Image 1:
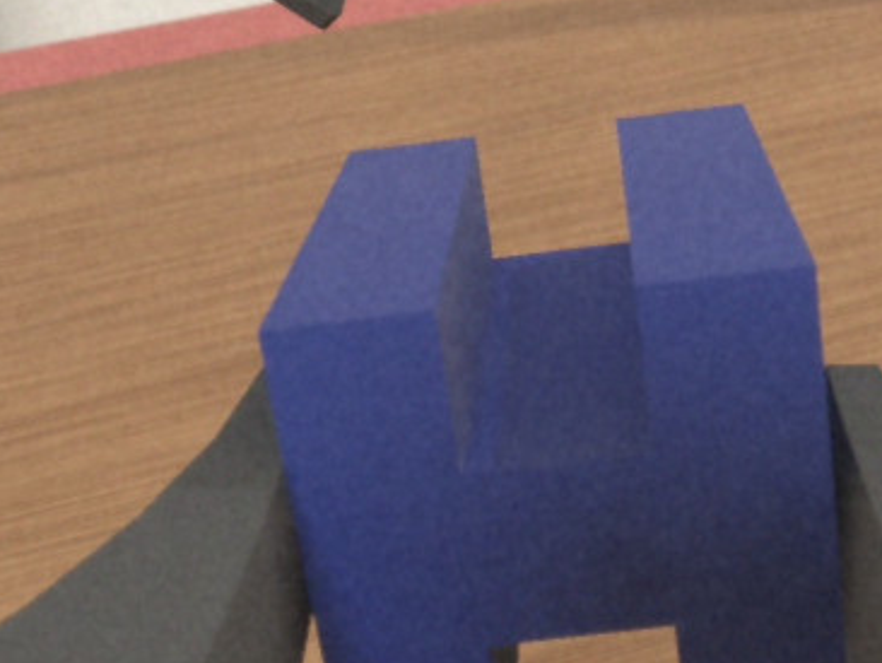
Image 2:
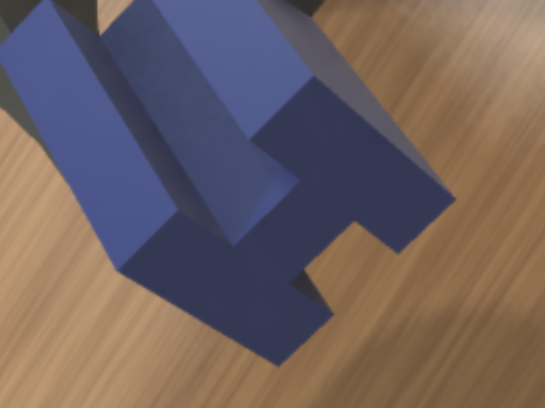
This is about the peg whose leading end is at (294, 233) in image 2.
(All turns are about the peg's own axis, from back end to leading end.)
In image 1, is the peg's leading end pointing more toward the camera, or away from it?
Away

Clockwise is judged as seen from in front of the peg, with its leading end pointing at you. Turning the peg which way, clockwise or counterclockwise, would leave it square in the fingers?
Counterclockwise

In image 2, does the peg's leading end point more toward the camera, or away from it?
Toward
